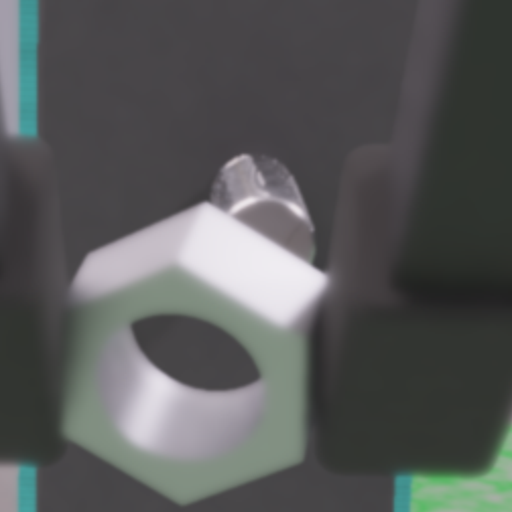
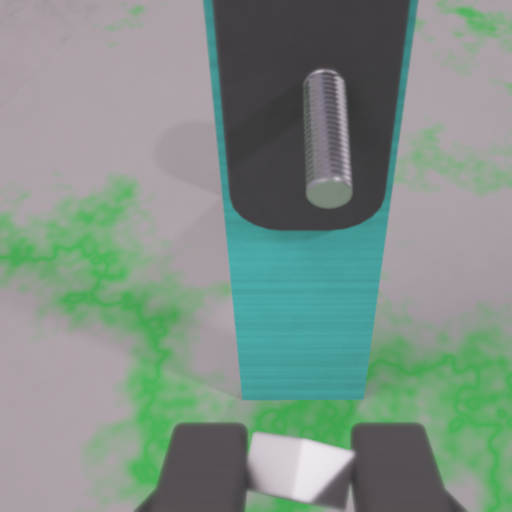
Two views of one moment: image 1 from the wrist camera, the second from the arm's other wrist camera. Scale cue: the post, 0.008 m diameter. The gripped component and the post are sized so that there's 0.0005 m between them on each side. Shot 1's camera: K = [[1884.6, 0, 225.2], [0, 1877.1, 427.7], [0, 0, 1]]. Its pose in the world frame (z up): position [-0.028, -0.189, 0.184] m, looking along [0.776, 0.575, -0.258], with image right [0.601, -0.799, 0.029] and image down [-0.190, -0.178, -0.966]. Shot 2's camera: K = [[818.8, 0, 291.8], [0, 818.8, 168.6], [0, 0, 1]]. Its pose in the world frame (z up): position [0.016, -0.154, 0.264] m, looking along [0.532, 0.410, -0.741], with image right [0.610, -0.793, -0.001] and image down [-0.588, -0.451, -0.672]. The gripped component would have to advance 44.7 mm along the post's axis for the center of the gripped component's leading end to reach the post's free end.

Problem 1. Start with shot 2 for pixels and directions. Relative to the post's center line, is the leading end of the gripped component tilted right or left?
Right
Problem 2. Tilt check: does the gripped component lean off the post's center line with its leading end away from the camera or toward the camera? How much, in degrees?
Toward, 18°
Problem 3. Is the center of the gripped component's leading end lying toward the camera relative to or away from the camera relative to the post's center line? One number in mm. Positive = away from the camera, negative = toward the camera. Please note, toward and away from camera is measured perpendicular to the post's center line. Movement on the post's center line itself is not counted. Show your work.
Leading end at [304, 444], post at [329, 194]
Gap along the axis ≈ 44.7 mm
Pushed straight on, it lands at [300, 182]
Its miss has a component of 12.8 px toward the camera
Scale that way ≈ 3.92 px/mm
Offset = 12.8 / 3.92 = 3.3 mm
Answer: -3.3
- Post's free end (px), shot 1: [265, 246]
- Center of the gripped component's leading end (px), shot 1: [207, 323]
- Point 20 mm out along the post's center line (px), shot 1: [276, 294]
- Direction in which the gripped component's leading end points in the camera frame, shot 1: [0.20, -0.54, 0.82]
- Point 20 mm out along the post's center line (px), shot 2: [334, 295]
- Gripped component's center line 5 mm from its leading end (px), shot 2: [297, 484]
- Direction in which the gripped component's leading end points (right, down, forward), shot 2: [0.20, -0.90, 0.39]
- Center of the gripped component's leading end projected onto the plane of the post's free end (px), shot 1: [203, 205]
